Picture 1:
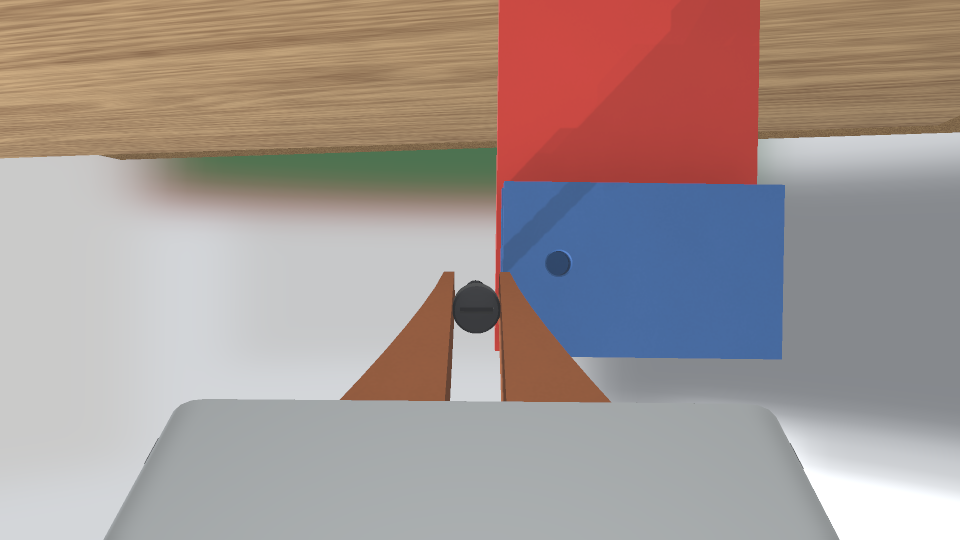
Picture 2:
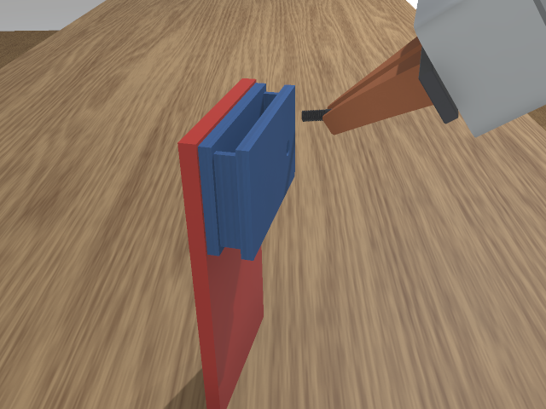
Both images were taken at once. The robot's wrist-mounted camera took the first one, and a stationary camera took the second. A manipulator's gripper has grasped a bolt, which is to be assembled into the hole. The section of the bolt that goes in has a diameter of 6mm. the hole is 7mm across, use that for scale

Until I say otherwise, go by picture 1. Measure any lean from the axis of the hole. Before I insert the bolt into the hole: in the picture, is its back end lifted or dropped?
Dropped

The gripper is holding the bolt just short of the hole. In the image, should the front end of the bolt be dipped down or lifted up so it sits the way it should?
down

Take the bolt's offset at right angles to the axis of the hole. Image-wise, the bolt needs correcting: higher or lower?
Higher

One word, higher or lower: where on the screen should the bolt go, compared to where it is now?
higher

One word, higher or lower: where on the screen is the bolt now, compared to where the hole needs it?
lower

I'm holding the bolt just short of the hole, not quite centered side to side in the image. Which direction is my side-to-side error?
Leftward.

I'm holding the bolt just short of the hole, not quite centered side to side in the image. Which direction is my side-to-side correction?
Rightward.
